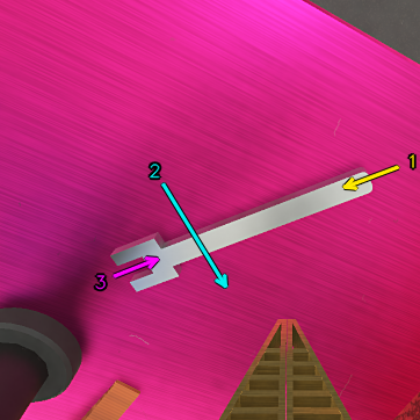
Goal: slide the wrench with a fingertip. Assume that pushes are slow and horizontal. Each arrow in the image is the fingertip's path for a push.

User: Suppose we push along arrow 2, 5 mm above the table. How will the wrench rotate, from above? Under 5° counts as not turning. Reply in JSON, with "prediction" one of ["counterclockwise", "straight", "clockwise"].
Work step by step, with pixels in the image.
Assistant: The push goes from (163, 184) to (225, 286).
In the image, it goes mostly down.
The center of mass is at (229, 231).
The push's line passes left of the center of mass.
Pushing down, left of the center of mass, turns it counterclockwise.
Answer: {"prediction": "counterclockwise"}
